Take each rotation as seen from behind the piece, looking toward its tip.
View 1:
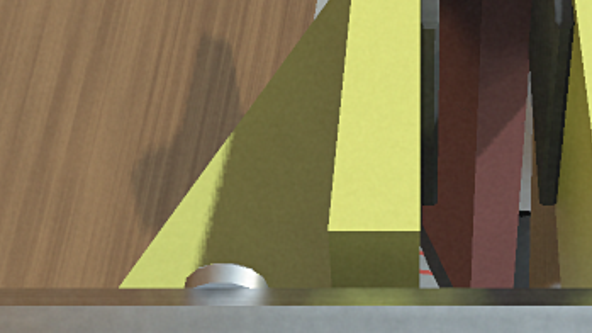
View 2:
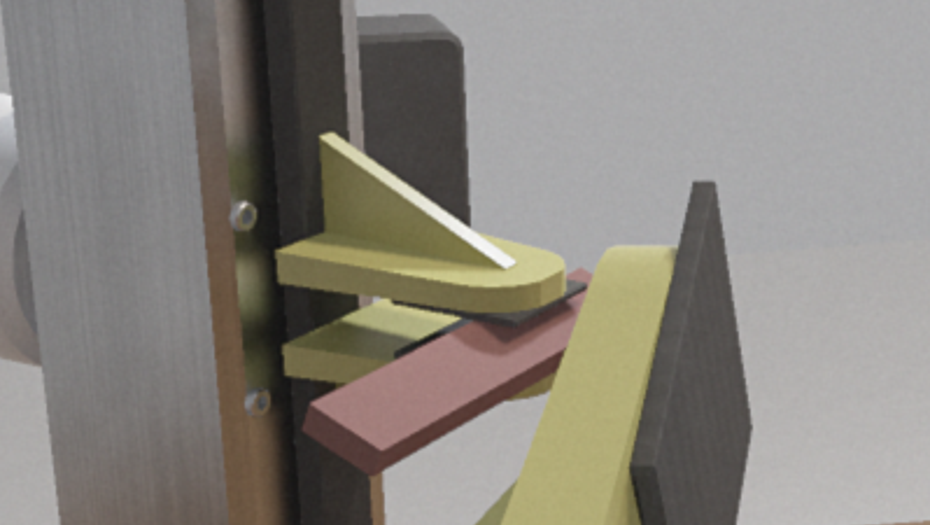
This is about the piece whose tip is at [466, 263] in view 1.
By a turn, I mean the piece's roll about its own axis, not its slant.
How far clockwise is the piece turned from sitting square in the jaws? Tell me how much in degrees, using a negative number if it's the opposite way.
-22
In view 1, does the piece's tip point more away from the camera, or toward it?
Away
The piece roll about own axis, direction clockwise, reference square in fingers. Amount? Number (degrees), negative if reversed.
-22
